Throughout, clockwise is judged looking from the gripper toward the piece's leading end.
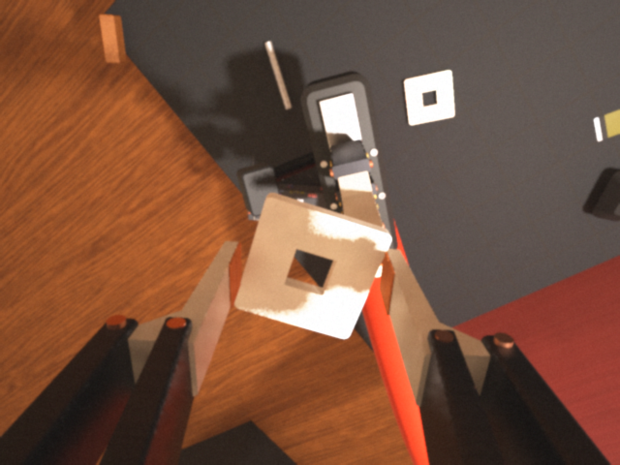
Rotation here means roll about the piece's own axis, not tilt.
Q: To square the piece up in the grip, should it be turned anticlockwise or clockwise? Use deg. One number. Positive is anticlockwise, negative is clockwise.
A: 16
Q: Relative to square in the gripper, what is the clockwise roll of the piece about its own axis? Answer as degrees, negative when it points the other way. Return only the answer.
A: 16
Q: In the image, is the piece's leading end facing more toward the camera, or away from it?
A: away
